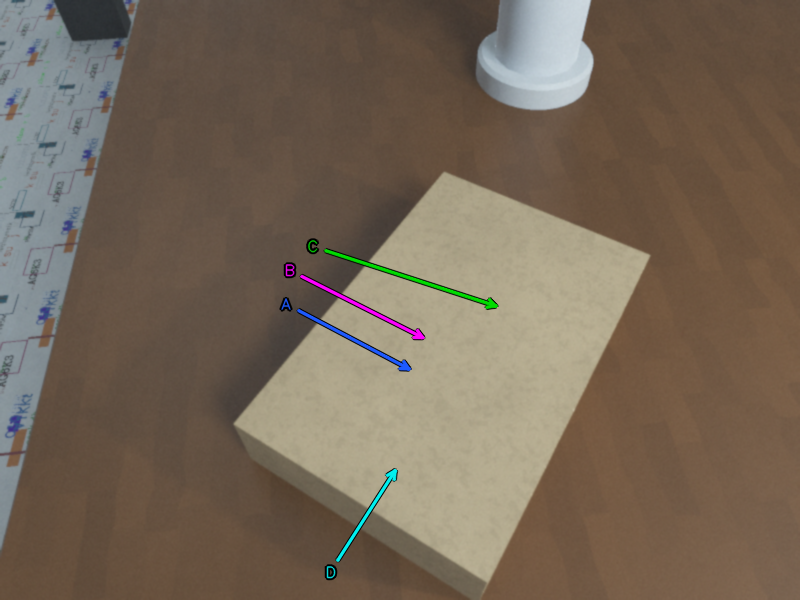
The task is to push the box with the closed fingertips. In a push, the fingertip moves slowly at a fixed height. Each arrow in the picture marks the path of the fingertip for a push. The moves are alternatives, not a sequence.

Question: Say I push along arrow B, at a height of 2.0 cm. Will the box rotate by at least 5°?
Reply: No.

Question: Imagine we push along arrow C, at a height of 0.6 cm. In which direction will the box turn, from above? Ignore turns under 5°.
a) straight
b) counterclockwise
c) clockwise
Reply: c
